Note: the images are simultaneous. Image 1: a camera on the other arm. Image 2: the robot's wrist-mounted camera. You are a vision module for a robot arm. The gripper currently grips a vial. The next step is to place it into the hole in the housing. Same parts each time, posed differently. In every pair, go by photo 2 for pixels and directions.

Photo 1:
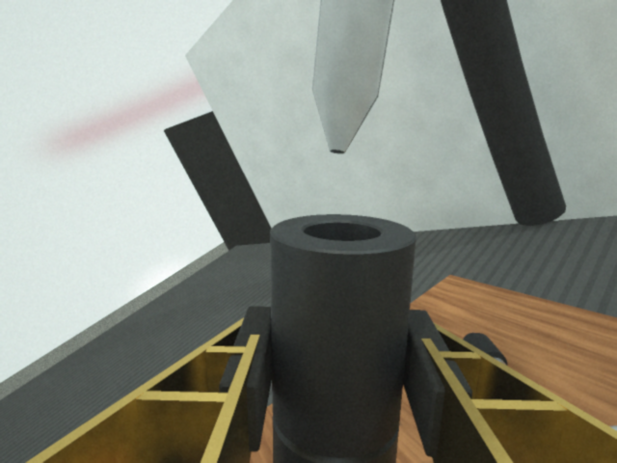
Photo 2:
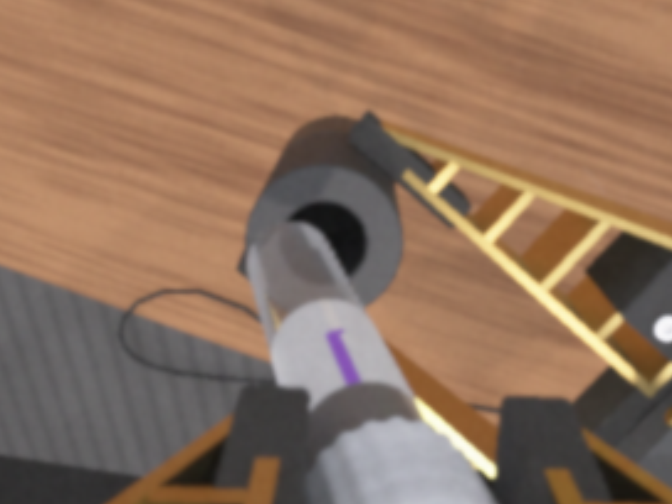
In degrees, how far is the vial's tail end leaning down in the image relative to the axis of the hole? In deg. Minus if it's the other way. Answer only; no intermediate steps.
4
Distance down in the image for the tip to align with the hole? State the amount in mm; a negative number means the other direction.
4

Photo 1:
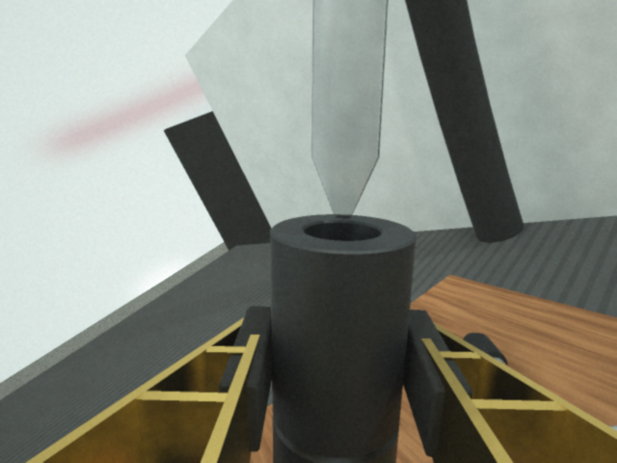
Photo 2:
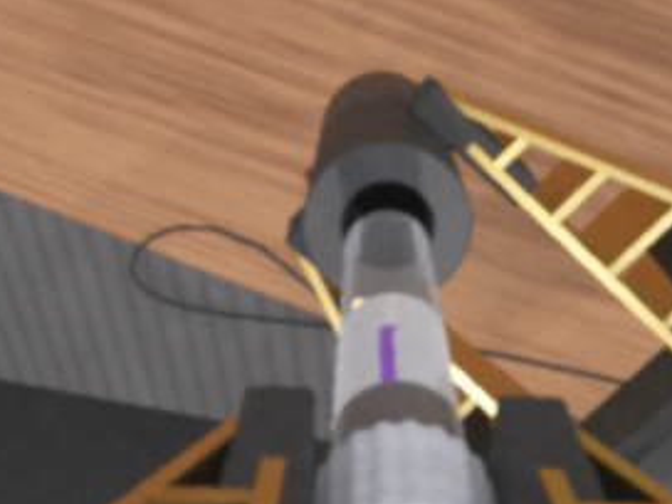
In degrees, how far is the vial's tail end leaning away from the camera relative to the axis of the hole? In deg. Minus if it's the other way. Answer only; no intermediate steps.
0
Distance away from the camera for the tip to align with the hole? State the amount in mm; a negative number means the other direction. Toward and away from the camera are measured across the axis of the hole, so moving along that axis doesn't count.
1

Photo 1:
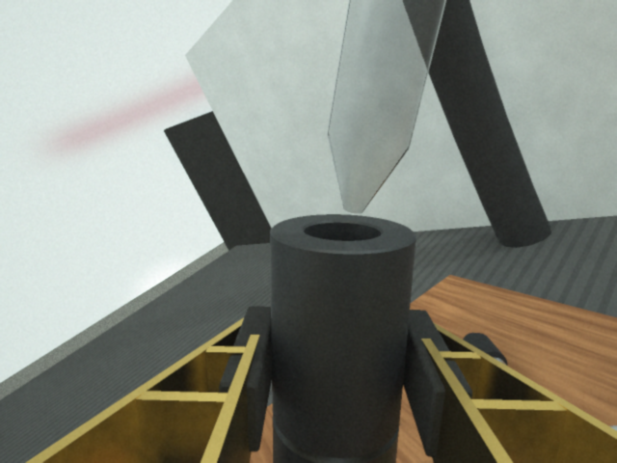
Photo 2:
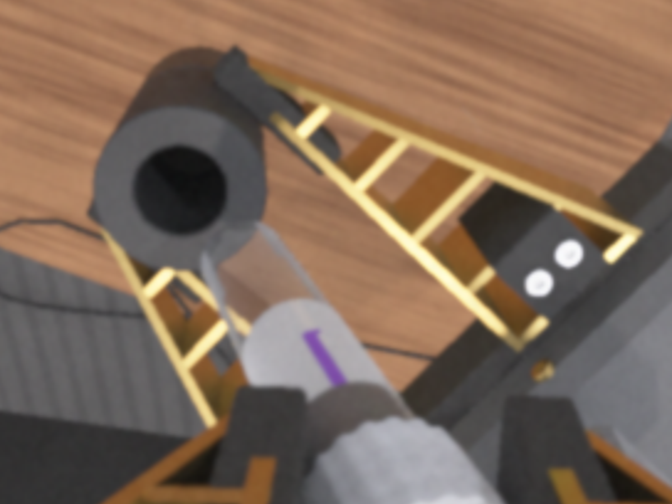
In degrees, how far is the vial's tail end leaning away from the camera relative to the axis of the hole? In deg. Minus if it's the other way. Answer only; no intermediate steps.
-2
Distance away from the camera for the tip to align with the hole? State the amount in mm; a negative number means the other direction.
-5

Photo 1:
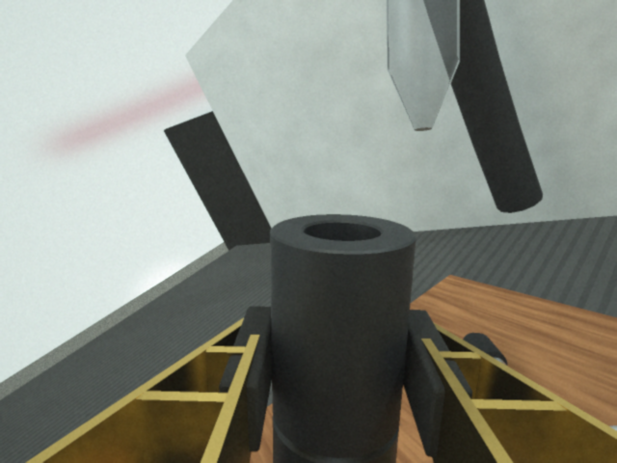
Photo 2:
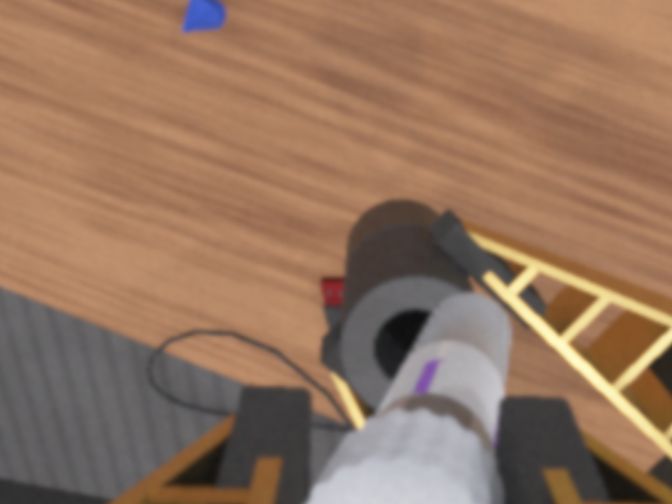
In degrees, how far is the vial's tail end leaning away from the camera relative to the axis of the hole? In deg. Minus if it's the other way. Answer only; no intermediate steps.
-9
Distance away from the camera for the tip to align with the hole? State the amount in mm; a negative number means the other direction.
10

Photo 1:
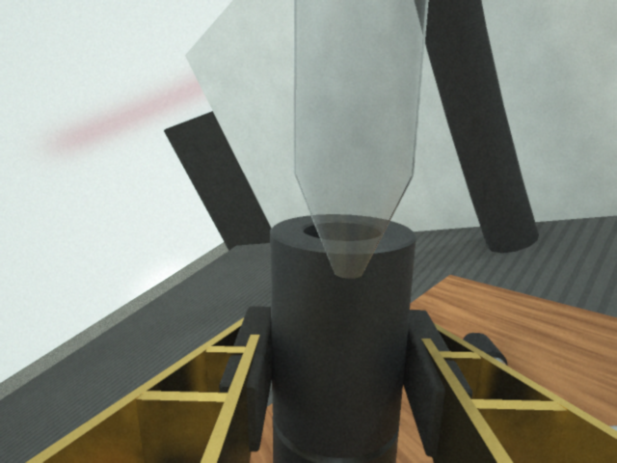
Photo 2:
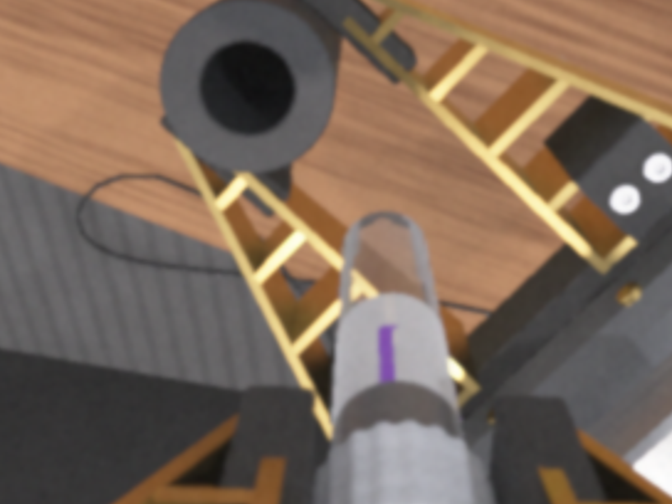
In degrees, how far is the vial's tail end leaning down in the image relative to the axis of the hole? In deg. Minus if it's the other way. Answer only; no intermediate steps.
0
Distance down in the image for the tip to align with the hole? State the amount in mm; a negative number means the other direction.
-23

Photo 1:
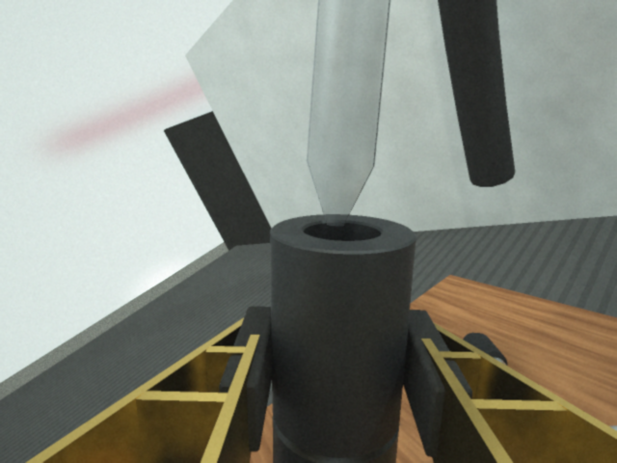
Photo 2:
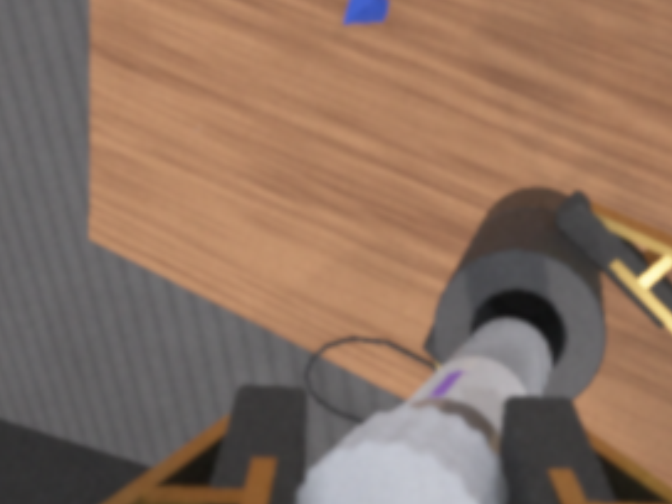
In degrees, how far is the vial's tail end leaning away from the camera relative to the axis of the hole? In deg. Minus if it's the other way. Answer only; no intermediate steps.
-7
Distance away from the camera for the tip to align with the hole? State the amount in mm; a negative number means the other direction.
-2
